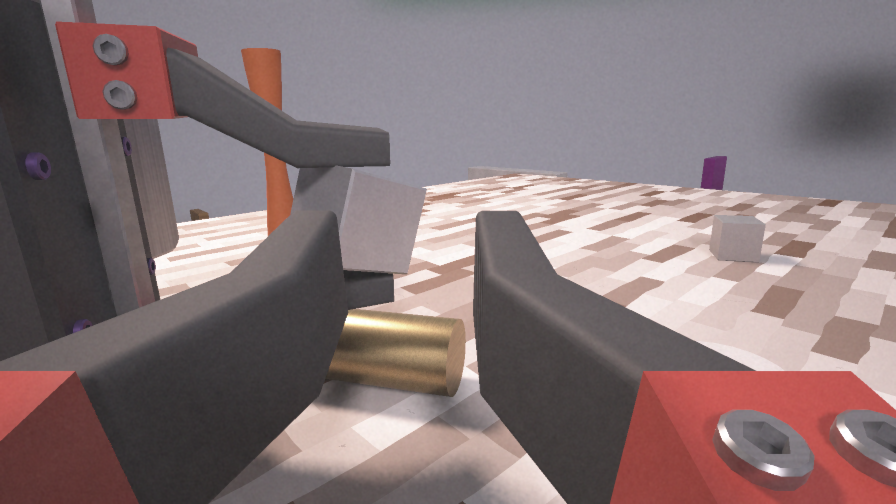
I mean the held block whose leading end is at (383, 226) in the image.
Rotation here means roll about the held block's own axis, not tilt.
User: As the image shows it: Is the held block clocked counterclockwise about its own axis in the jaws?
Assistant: No
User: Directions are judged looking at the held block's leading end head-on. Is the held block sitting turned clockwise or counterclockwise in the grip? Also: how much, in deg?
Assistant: Clockwise, 18 degrees
